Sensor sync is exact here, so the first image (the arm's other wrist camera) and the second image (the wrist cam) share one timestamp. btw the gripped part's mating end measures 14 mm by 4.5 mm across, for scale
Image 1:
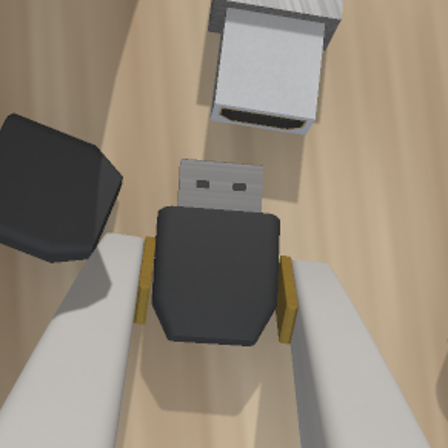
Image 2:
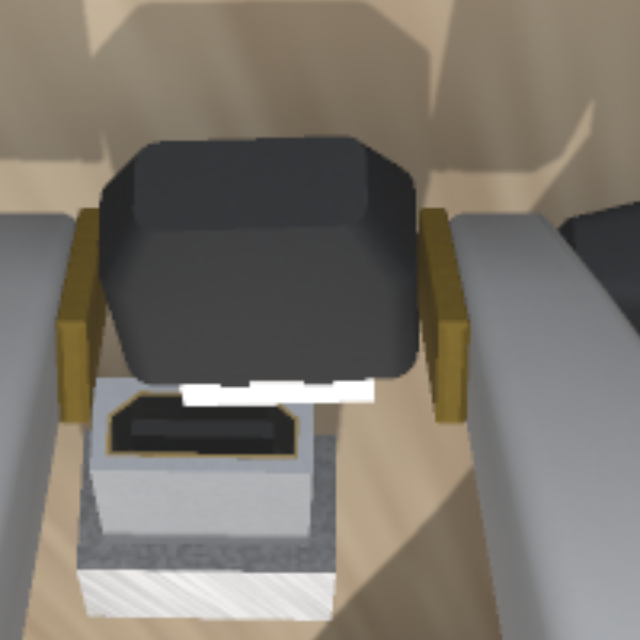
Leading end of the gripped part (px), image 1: [221, 165]
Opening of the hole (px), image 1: [261, 119]
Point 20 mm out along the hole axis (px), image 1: [248, 230]
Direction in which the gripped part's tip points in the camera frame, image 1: [0.05, -0.98, 0.21]
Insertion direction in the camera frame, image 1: [0.12, -0.97, 0.22]
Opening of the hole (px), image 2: [202, 424]
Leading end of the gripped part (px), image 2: [279, 377]
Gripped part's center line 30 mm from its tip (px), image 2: [250, 185]
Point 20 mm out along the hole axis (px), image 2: [195, 319]
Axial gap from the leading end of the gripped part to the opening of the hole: 9 mm
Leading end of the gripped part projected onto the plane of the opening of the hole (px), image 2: [279, 423]
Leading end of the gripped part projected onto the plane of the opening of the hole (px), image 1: [227, 114]

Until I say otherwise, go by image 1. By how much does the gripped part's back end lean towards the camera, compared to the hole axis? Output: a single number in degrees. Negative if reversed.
-0.7

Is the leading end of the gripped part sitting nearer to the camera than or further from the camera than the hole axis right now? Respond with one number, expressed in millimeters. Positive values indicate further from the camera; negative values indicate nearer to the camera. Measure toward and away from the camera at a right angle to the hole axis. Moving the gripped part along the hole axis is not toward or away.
0

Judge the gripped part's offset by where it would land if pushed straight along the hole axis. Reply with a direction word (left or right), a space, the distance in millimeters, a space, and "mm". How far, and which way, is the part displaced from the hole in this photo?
left 6 mm

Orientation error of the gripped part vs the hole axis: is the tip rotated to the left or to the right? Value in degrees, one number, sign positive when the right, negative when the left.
-3.9
